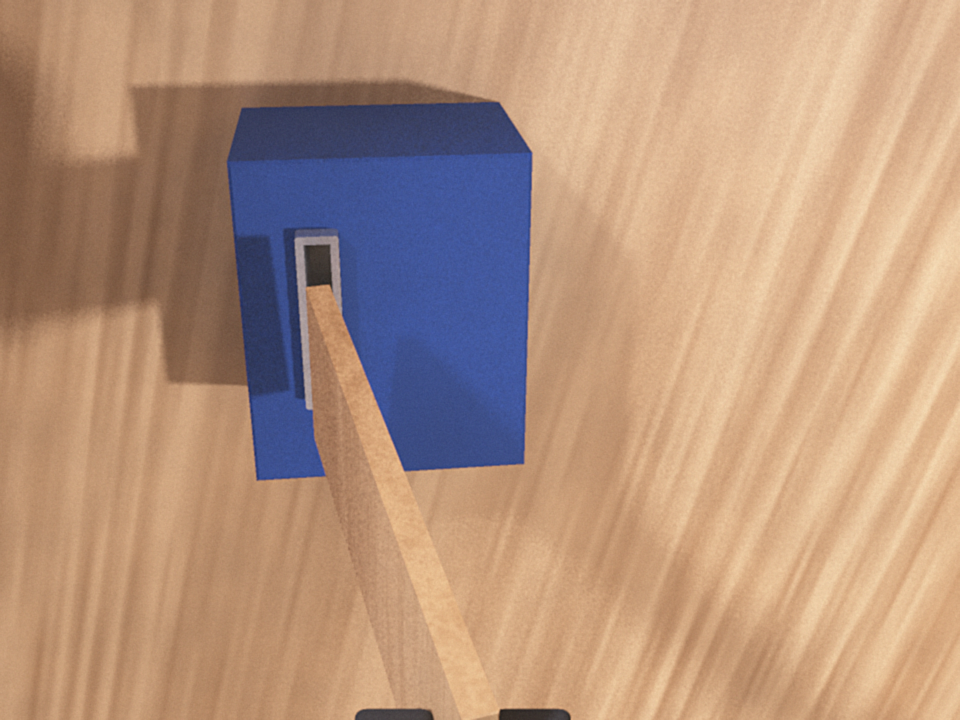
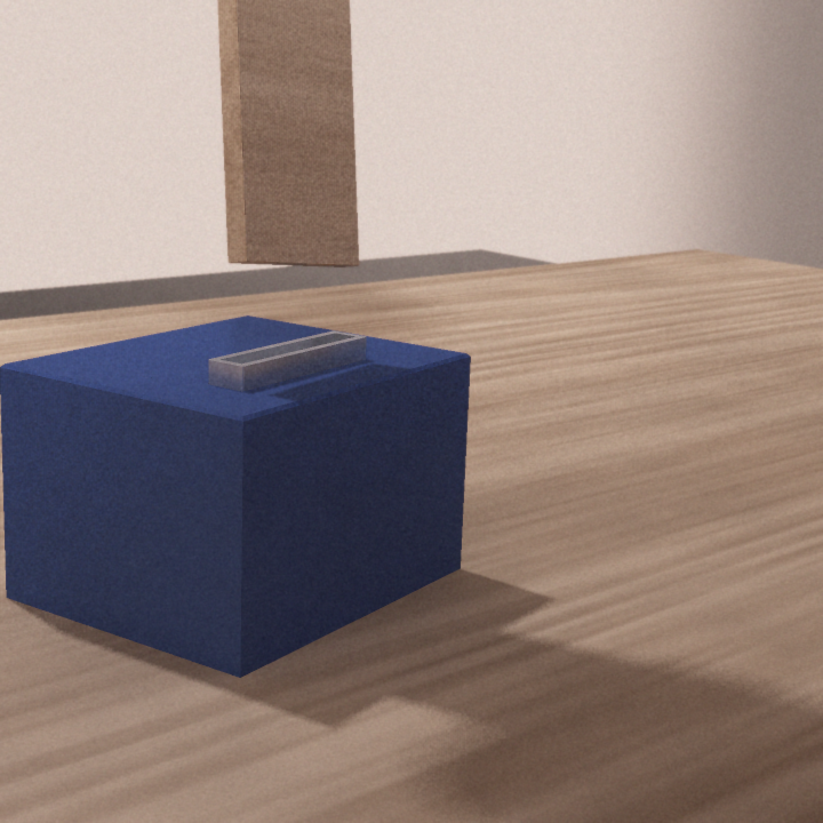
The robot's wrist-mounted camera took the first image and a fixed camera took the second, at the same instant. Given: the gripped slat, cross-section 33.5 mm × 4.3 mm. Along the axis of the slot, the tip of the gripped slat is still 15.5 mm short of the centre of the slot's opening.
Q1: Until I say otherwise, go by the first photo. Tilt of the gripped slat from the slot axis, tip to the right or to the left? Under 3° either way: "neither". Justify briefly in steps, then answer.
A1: Tip at (321, 363)
50 mm back along its center line: (380, 535)
If it were straight, that would be at (321, 509)
The difference has a component of 59.4 px to the right
At about 6.7 px/mm, that's 59.4 / 6.7 = 8.9 mm
Its back end leans asin(8.9 / 50) = 10° that way, so its tip points to the left
=> Left
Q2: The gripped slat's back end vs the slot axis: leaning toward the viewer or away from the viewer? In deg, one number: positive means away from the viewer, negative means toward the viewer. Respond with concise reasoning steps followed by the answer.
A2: Tip at (321, 363)
50 mm back along its center line: (380, 535)
If it were straight, that would be at (321, 509)
The difference has a component of 32.2 px away from the viewer
At about 5.61 px/mm, that's 32.2 / 5.61 = 5.7 mm
Its back end leans asin(5.7 / 50) = 7° that way, so its tip points toward the viewer
=> 7
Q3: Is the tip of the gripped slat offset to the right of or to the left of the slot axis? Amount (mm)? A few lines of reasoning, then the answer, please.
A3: Tip at (321, 363), slot at (321, 325)
Gap along the axis ≈ 15.5 mm
Pushed straight in, it lands at (321, 330)
Its miss has a component of 0.5 px to the left
Scale that way ≈ 5.04 px/mm
Offset = 0.5 / 5.04 = 0.1 mm
=> 0.1 mm left
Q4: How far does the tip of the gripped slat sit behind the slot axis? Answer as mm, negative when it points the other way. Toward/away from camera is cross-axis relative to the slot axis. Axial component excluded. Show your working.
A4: The first photo: tip at (321, 363), slot at (321, 325)
The second photo: tip at (296, 264), slot at (291, 347)
Let g be the gap along the axis, d the offset away from the first photo's camera, and s the offset to the right in the first photo
s ≈ -0.1 mm
In the first photo it looks 7.1 mm out along the axis: 0.4 g + 0.92 d = 7.1
In the second photo it looks 15.3 mm out along the axis: 0.98 g + 0.15 d + 0.13 s = 15.3
Solving: g = 15.5 mm, d = 1.0 mm
=> 1.0
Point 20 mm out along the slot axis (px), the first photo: (321, 369)
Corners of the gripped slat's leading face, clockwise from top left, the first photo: (305, 286), (329, 284), (335, 433), (314, 437)
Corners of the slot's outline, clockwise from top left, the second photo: (219, 359), (335, 333), (356, 336), (241, 363)
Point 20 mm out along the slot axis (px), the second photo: (293, 241)
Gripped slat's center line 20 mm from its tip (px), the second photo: (292, 156)
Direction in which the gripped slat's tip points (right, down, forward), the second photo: [0.03, 1.00, 0.05]
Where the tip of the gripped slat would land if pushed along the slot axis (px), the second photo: (295, 346)
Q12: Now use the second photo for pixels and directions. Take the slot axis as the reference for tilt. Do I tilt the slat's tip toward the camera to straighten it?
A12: No.
